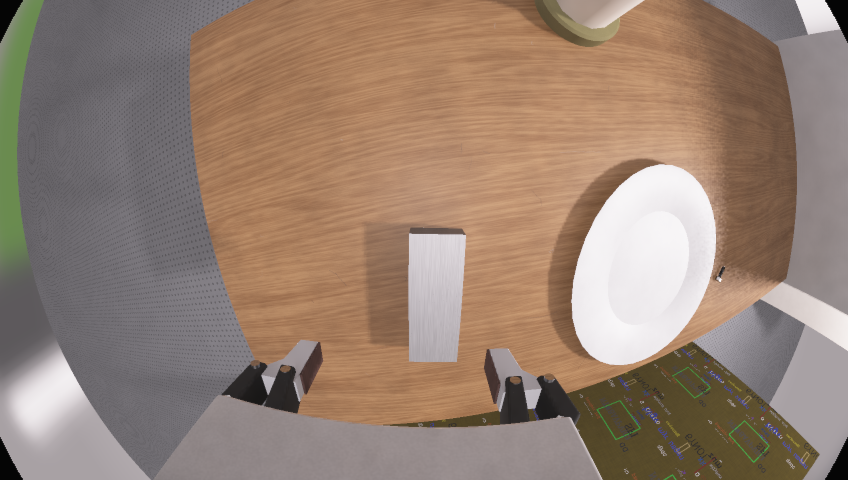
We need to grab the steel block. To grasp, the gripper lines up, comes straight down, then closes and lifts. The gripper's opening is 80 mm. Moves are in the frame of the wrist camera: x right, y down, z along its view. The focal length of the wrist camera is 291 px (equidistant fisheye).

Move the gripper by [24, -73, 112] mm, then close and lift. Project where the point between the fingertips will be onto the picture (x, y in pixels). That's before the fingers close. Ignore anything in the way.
[440, 220]

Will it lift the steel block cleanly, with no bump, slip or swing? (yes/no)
no

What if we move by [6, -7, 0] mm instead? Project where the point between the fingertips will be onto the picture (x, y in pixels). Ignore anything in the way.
[414, 344]

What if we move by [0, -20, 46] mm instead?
[407, 298]

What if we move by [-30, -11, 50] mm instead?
[360, 309]

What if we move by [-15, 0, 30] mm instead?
[379, 337]

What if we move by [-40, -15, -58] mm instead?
[259, 373]

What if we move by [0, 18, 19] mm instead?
[405, 373]

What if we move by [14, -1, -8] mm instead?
[432, 363]

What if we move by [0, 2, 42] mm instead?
[407, 334]
